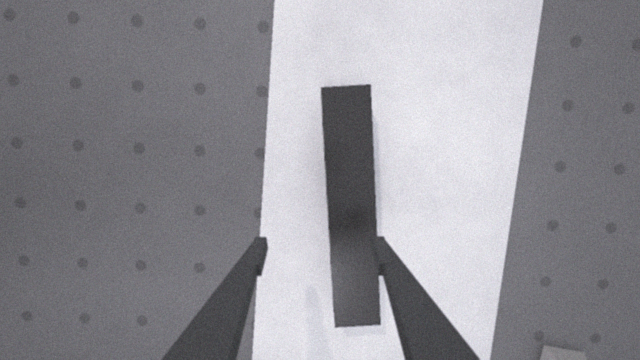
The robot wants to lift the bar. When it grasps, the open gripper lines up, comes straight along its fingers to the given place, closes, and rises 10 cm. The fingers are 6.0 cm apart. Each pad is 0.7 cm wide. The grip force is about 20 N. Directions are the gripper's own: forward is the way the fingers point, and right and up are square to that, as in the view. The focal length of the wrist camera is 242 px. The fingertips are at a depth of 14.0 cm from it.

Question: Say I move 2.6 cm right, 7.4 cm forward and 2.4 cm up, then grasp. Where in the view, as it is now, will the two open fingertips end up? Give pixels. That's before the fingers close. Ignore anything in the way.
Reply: [313, 152] and [389, 152]

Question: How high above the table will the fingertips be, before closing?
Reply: 0.6 cm

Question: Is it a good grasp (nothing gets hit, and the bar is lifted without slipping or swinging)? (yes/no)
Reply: yes

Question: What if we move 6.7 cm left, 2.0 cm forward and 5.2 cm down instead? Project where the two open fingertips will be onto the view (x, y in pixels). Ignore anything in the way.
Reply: [191, 275] and [270, 274]

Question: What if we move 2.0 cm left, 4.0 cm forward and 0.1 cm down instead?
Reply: [250, 204] and [333, 203]
